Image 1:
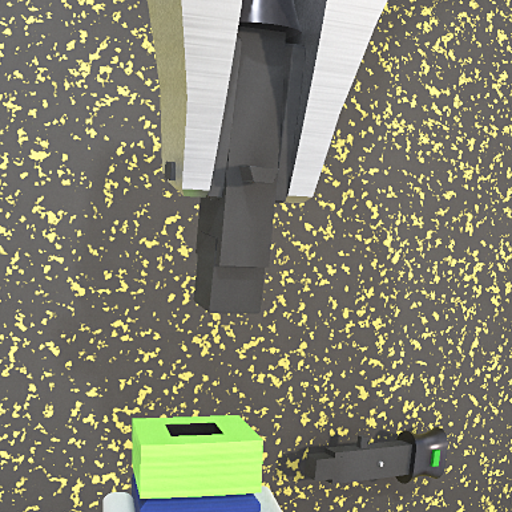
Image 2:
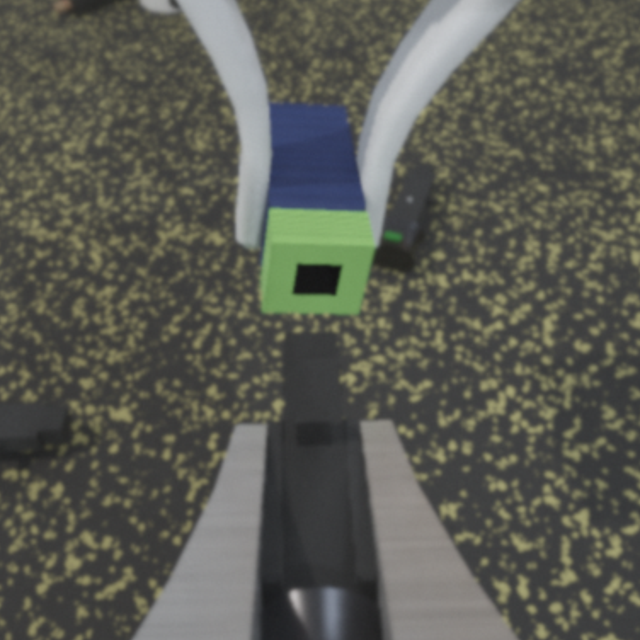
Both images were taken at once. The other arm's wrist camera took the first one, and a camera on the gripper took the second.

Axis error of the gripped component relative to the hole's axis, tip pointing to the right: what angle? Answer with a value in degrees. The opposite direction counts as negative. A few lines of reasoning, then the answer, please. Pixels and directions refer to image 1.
Tip at (225, 307)
30 mm back along its center line: (245, 63)
If it were straight, that would be at (220, 69)
The difference has a component of 23.9 px to the right
At about 7.97 px/mm, that's 23.9 / 7.97 = 3.0 mm
Its tail end leans asin(3.0 / 30) = 6° that way, so its tip points to the left
Final answer: -6
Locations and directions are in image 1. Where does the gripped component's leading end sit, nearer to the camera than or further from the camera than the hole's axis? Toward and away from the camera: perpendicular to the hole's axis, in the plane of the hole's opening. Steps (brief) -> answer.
Image 1: tip at (225, 307), hole at (193, 429)
Image 2: tip at (310, 350), hole at (317, 279)
Let g be the gap along the axis, d the offset away from image 1's camera, and s the offset to the right in image 1
s ≈ 4.0 mm
In image 1 it looks 14.9 mm out along the axis: 0.97 g + 0.24 d = 14.9
In image 2 it looks 8.5 mm out along the axis: 0.75 g + 0.61 d - 0.25 s = 8.5
Solving: g = 16.5 mm, d = -4.8 mm
Final answer: Nearer
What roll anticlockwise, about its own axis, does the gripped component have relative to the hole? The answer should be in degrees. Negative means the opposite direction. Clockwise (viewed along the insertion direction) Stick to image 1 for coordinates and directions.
8
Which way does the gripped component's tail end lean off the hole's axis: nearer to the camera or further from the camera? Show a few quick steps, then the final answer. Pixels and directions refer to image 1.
If it were straight, the gripped component would be seen about 86° from end-on
It's seen about 78° from end-on
Its tail end leans 86 - 78 = 8° nearer to the camera, so its tip points further from the camera
Final answer: Nearer
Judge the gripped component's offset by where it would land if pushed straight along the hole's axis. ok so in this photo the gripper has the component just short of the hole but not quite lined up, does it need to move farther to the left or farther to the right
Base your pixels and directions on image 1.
farther to the left
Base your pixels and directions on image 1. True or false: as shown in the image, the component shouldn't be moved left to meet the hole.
False
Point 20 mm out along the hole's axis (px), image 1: (194, 279)
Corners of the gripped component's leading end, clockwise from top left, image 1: (193, 301), (241, 302), (260, 314), (209, 313)
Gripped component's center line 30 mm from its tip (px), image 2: (320, 603)
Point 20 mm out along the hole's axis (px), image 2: (331, 401)
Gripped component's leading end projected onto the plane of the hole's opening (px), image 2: (301, 252)
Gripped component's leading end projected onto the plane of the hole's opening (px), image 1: (224, 438)
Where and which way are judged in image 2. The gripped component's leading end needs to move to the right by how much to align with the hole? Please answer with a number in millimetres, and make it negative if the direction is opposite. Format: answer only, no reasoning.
1.9
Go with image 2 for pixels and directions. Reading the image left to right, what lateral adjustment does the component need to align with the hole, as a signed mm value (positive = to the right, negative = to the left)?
+1.9 mm
